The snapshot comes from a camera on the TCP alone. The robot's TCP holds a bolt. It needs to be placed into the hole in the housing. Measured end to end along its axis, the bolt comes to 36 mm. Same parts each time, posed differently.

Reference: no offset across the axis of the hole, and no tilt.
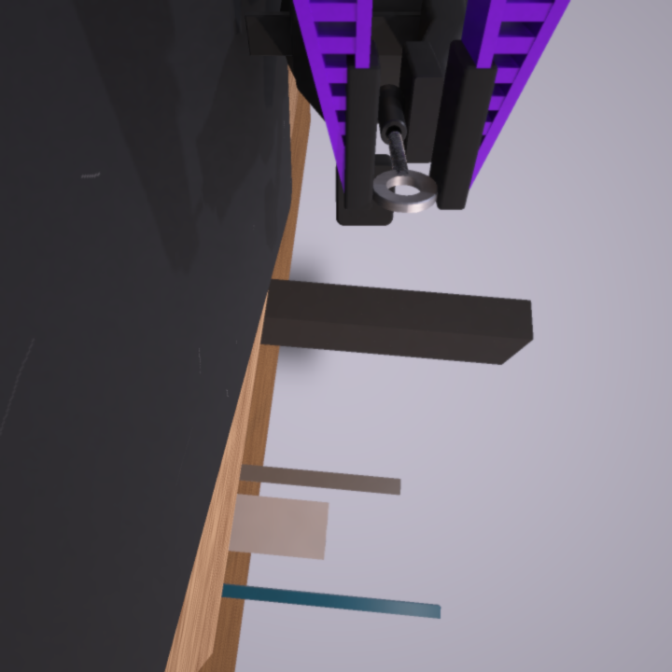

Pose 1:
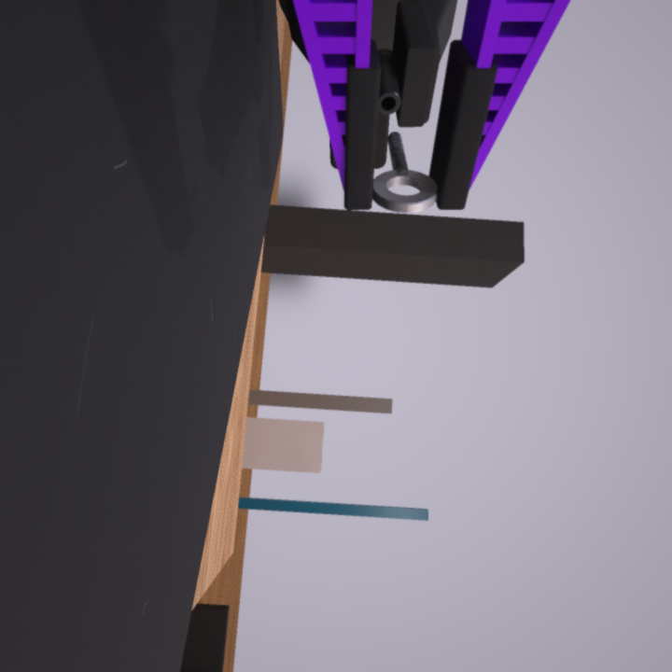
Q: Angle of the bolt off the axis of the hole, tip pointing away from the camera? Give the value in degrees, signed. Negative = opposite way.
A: 10

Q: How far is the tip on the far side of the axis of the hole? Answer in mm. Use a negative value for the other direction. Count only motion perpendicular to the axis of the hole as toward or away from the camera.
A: -1
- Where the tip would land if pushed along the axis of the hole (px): (388, 99)

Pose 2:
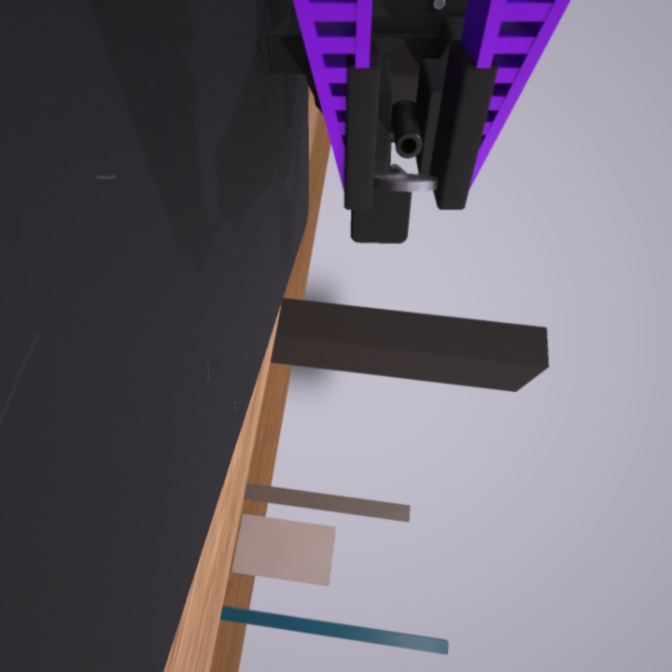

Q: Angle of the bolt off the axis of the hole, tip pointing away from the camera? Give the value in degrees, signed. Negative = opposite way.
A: 20

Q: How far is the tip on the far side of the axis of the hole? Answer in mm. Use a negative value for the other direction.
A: 6
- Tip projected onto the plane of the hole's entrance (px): (393, 169)

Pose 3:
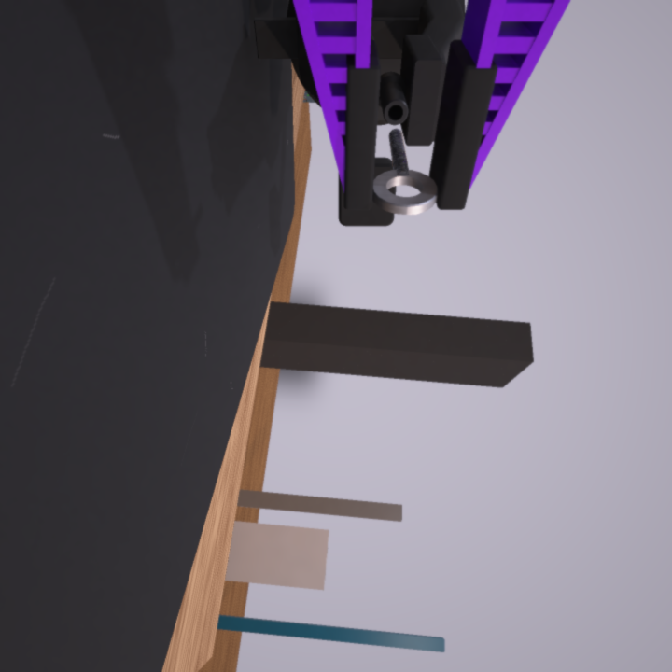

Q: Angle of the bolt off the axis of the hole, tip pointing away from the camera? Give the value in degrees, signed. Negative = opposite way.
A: -5

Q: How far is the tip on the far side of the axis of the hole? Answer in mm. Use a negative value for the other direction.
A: 0
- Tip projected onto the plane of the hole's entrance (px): (391, 115)

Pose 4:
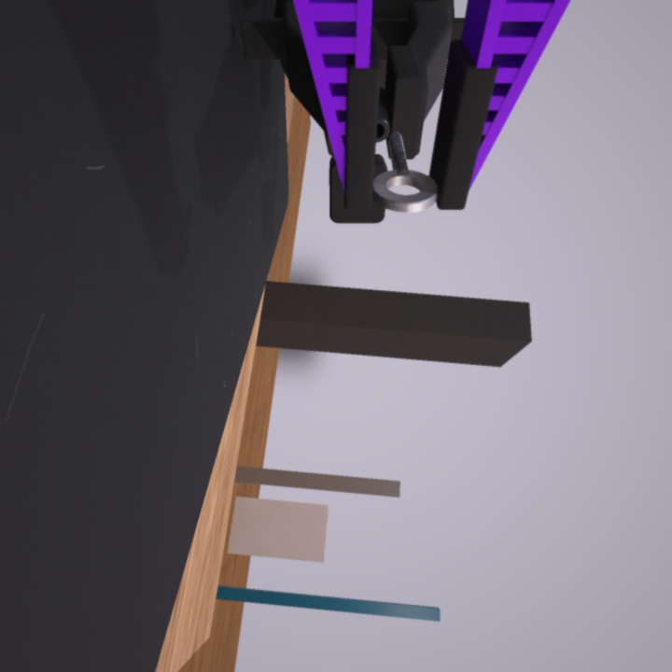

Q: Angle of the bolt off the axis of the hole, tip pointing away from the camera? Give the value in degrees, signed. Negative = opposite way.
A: 0

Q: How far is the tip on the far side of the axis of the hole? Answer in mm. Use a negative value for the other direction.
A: -2
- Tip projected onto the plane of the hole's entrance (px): (391, 119)

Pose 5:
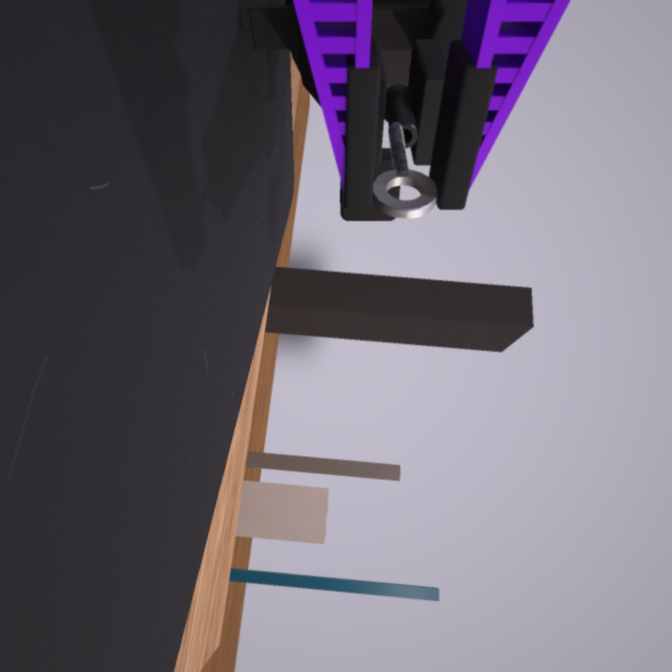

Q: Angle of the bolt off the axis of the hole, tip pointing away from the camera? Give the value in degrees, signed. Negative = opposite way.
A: -5

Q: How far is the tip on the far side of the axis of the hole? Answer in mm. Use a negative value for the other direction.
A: -3
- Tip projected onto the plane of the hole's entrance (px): (394, 128)
